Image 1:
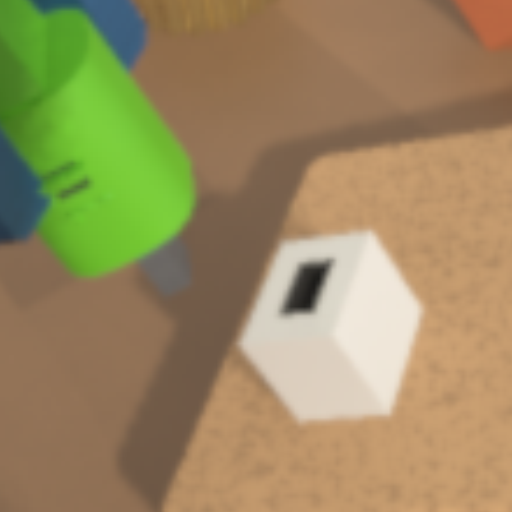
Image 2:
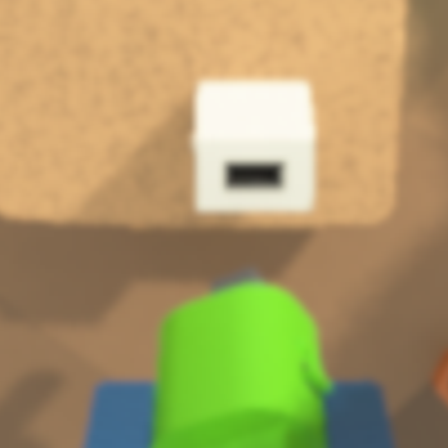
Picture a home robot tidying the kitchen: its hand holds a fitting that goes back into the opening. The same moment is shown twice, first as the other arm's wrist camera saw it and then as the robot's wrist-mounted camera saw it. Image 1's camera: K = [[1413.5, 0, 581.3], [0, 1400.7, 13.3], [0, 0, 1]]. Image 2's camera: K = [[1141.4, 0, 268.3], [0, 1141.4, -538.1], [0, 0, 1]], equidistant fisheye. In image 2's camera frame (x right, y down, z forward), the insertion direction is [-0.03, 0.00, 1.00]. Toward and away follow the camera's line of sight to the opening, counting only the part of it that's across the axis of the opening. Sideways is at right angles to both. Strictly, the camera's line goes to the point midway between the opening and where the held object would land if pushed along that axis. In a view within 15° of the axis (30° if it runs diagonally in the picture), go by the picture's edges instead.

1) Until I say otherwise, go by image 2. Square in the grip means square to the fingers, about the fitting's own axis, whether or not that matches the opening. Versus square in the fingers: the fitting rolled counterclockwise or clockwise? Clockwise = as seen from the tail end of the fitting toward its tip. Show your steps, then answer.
Across its tip, its midline runs from (216, 290) to (259, 273)
Square in the fingers, that would run from (213, 282) to (262, 282)
So it's rolled about 29° counterclockwise
Final answer: counterclockwise
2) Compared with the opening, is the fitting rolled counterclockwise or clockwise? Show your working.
Across its tip, its midline runs from (216, 290) to (259, 273)
Matched to the opening, that would run from (213, 282) to (262, 282)
So it's rolled about 29° counterclockwise
Final answer: counterclockwise
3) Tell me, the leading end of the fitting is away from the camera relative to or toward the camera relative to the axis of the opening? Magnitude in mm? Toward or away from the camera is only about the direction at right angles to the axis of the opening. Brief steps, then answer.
Image 2: tip at (237, 282), opening at (254, 175)
Image 1: tip at (177, 273), opening at (306, 286)
Let g be the gap along the axis, d the offset away from image 2's camera, and s the offset to the right in image 2
s ≈ -2.4 mm
In image 2 it looks 14.7 mm out along the axis: 0.59 g + 0.81 d + 0.01 s = 14.7
In image 1 it looks -10.6 mm across the axis (right is positive): -0.74 d - 0.67 s = -10.6
Solving: g = 2.3 mm, d = 16.5 mm
Final answer: 16.5 mm away
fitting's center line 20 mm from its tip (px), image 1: (82, 151)
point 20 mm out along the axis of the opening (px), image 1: (216, 160)
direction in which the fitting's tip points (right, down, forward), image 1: [0.34, 0.75, 0.56]
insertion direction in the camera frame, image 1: [0.34, 0.75, 0.56]
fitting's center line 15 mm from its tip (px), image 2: (238, 358)
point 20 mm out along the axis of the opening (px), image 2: (258, 275)
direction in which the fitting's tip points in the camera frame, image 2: [-0.03, 0.00, 1.00]
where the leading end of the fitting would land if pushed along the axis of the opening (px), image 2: (237, 271)
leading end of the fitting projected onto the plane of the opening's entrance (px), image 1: (187, 286)
